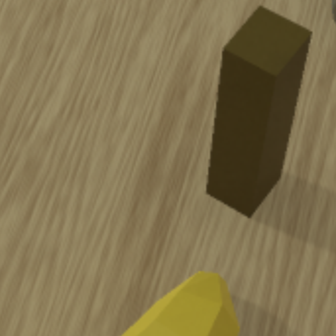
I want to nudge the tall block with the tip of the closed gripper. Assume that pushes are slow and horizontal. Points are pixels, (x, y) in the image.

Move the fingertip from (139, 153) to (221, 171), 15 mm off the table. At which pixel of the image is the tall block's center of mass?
(254, 119)

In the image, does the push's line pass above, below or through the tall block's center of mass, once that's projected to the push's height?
Below it

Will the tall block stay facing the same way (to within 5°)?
No
